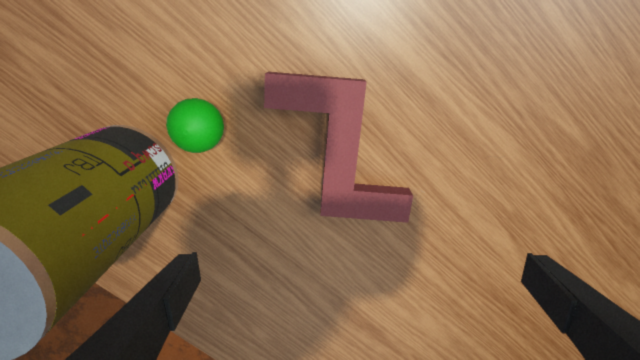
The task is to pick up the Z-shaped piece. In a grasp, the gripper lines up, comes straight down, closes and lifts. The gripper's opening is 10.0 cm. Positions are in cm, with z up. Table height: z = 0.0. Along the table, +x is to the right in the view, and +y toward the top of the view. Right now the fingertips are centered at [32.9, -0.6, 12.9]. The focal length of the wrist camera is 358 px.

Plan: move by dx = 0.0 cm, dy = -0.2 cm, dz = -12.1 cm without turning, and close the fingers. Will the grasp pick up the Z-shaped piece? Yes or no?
Yes

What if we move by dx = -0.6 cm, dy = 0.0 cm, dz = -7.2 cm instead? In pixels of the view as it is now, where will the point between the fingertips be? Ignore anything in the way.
[335, 181]

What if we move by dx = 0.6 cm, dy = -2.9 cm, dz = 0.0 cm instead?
[374, 338]

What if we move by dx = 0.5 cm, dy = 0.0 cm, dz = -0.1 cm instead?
[377, 265]

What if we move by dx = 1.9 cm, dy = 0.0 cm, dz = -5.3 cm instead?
[392, 197]
